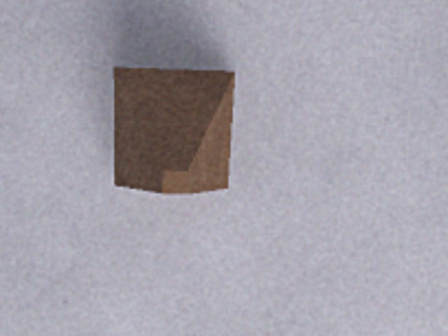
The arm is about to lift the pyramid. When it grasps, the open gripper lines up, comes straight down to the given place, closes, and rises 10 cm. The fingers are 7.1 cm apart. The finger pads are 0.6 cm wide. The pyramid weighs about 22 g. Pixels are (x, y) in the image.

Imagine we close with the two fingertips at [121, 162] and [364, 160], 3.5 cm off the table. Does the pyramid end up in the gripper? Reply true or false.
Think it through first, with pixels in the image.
Way in: clear.
The fingers overlap it by 2.5 cm from their tips.
Width at the pads: 1.9 cm
Once gripped, the pads press on it about 15° from head-on.
Weight: about 22 g
Center of mass: [173, 143], 0.2 cm horizontally from the middle of where it's gripped
The pads can hold that.
Answer: true
